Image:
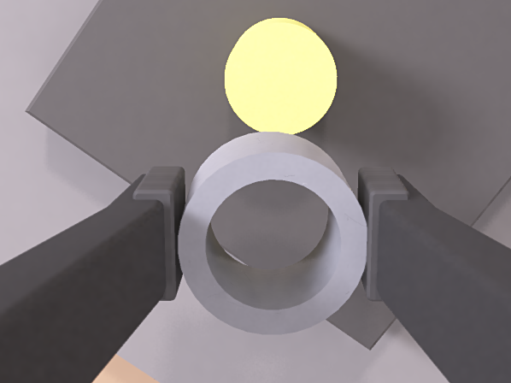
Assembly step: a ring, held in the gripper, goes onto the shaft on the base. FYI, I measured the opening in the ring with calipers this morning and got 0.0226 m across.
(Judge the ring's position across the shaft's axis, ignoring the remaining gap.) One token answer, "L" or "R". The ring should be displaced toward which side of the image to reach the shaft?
R
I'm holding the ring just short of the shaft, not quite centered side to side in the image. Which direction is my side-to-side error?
Leftward.
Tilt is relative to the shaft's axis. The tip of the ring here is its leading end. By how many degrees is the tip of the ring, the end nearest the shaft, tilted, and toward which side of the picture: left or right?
2° to the left
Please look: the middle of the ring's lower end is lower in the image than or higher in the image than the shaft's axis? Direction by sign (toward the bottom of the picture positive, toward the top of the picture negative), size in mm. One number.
24.4
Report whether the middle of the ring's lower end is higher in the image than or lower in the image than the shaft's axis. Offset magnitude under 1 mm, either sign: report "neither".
lower
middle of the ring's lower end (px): [269, 213]
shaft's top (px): [280, 79]
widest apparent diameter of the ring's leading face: 166 px
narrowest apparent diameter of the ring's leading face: 159 px
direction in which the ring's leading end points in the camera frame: [-0.04, -0.23, 0.97]
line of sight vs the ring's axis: 15°
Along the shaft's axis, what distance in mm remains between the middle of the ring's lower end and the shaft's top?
Can't tell exactly from nearly end-on: roughly 0 to 18 mm. A look from the side would help.
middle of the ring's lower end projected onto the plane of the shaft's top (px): [269, 201]
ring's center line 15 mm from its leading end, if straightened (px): [268, 235]
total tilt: 2°
